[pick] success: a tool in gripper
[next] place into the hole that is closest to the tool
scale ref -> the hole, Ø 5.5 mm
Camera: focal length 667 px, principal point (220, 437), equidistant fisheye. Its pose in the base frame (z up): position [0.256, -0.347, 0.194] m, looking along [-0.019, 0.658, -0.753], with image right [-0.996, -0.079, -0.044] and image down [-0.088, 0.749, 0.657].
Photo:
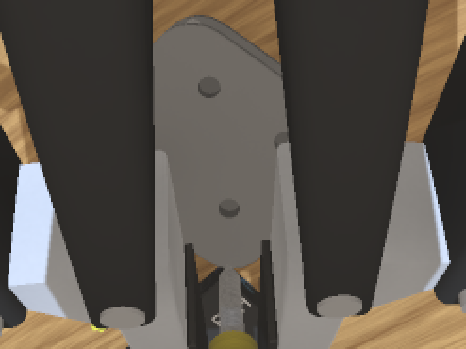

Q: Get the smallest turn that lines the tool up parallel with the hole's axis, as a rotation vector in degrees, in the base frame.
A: [0, 3, 0]

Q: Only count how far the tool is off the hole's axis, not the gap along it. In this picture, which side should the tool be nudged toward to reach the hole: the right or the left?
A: It should be nudged toward the left.

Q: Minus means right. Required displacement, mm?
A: 1.0 mm

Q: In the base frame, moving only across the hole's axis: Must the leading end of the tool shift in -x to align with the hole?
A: No

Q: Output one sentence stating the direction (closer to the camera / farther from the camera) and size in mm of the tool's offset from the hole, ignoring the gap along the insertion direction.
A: The tool is 1.1 mm farther from the camera.

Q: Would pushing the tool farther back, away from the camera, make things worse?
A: Yes

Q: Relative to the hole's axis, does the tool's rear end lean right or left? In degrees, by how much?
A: Right, 3°

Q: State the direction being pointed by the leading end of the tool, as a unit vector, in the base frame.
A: [0.06, 0.00, -1.00]

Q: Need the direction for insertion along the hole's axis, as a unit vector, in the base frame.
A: [0.00, 0.00, -1.00]
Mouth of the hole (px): (229, 208)
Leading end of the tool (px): (228, 265)
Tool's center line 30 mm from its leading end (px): (232, 337)
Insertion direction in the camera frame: [0.04, -0.66, 0.75]
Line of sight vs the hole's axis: 21°
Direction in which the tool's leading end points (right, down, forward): [-0.01, -0.66, 0.75]
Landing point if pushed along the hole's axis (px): (232, 212)
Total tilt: 3°
